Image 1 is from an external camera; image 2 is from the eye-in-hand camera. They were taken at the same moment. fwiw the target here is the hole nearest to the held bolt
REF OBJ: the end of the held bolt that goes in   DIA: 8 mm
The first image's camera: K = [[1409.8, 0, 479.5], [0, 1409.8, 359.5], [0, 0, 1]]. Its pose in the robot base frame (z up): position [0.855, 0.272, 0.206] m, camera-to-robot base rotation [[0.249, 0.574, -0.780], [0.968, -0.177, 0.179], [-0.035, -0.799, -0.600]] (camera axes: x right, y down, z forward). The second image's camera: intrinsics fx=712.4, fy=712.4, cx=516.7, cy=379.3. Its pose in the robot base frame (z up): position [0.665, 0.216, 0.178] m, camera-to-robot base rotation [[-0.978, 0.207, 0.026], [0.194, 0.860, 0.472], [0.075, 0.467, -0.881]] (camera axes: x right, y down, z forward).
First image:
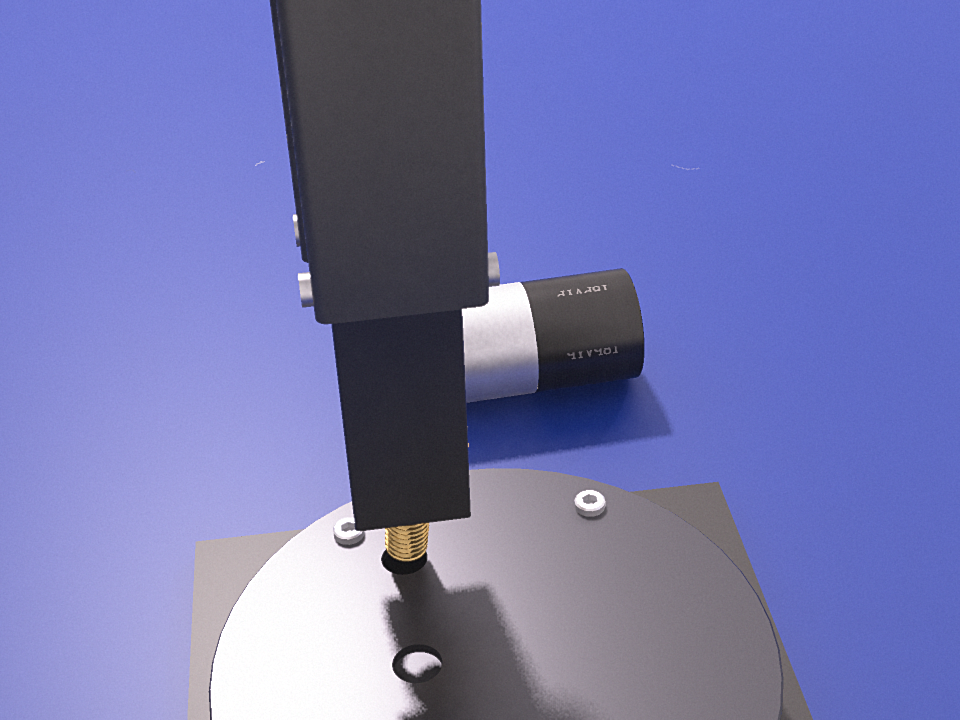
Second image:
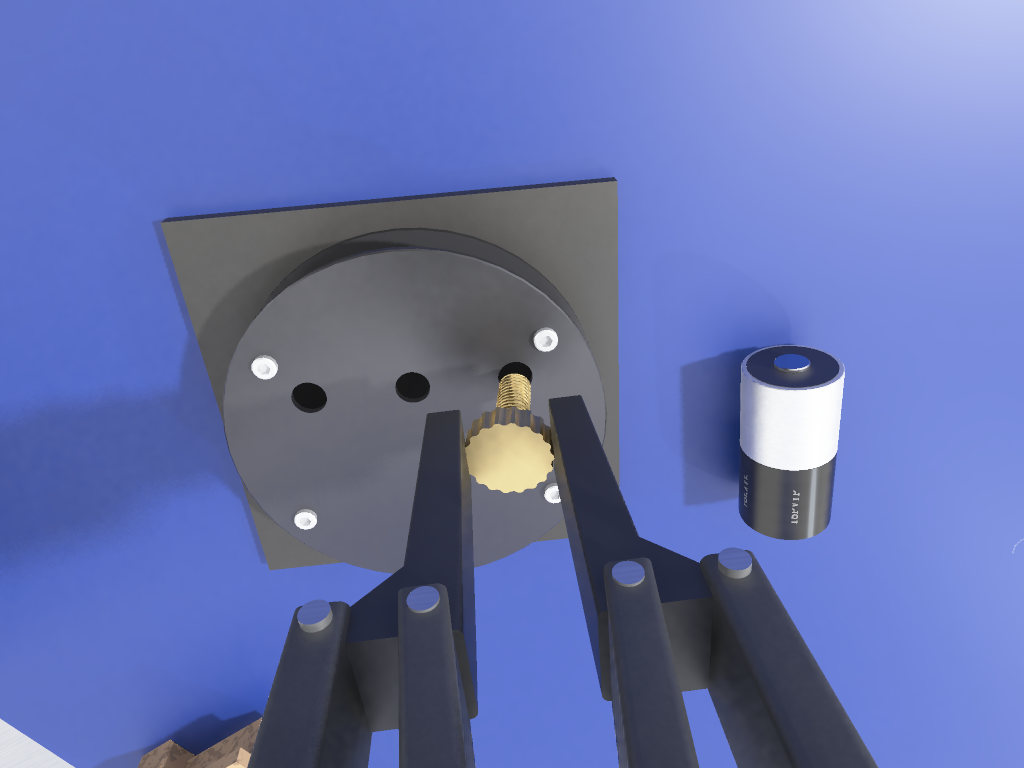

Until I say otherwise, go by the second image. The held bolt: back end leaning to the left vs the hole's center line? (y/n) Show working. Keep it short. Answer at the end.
Leading end at x=514, y=386
20 mm back along its center line: x=510, y=436
If it were straight, that would be at x=521, y=429
The difference has a component of 11.9 px to the left
At about 4.55 px/mm, that's 11.9 / 4.55 = 2.6 mm
Its back end leans asin(2.6 / 20) = 7° that way, so its leading end points to the right
Final answer: Yes

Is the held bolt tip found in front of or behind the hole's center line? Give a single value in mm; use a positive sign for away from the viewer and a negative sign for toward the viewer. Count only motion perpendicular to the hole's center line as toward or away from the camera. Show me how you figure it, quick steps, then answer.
The second image: leading end at x=514, y=386, hole at x=515, y=377
The first image: leading end at x=406, y=545, hole at x=404, y=557
Let g be the gap along the axis, d the offset away from the second image's camera, and s the offset to the right in the second image
s ≈ -0.4 mm
In the second image it looks 2.1 mm out along the axis: 0.47 g + 0.88 d = 2.1
In the first image it looks 2.2 mm out along the axis: 0.71 g + 0.06 d + 0.7 s = 2.2
Solving: g = 3.4 mm, d = 0.5 mm
Final answer: 0.5

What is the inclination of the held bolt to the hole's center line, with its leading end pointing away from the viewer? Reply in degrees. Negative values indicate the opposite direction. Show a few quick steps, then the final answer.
Leading end at x=514, y=386
20 mm back along its center line: x=510, y=436
If it were straight, that would be at x=521, y=429
The difference has a component of 6.2 px away from the viewer
At about 3.85 px/mm, that's 6.2 / 3.85 = 1.6 mm
Its back end leans asin(1.6 / 20) = 5° that way, so its leading end points toward the viewer
Final answer: -5
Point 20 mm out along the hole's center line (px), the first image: x=396, y=476
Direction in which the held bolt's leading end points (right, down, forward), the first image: [-0.07, 0.73, 0.69]
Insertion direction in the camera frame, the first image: [0.04, 0.80, 0.60]
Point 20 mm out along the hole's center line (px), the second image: x=521, y=418
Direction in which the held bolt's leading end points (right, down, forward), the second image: [0.04, -0.55, 0.83]
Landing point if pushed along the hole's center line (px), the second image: x=513, y=379
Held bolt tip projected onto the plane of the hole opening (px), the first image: x=407, y=559

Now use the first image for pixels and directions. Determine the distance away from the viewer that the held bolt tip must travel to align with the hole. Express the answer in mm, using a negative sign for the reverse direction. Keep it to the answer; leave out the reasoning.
0.4

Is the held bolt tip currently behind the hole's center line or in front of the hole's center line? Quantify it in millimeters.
In front, 0.4 mm

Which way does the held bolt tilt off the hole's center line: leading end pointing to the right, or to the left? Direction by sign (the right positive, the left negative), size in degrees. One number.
-5
